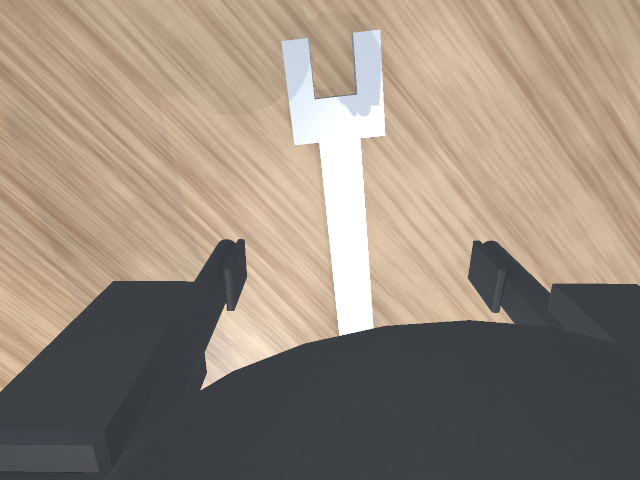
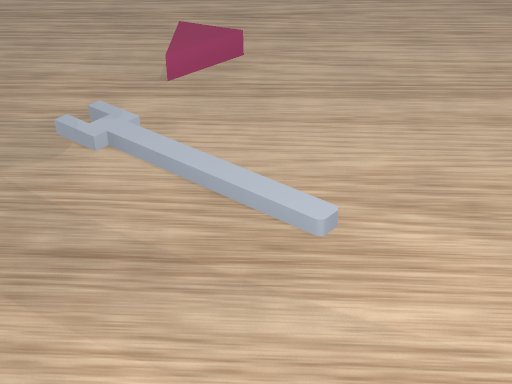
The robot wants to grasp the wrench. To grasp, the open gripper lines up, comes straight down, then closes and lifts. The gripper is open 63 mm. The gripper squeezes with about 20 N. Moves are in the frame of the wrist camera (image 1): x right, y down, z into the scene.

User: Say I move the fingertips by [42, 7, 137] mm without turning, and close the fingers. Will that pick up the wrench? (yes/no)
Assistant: no

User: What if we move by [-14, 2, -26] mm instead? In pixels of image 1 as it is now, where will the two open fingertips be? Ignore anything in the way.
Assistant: [163, 274] and [448, 275]

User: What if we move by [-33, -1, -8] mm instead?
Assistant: [114, 256] and [354, 257]

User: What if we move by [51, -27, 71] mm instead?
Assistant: [387, 191] and [527, 192]

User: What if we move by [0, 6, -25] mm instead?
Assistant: [226, 289] and [509, 291]
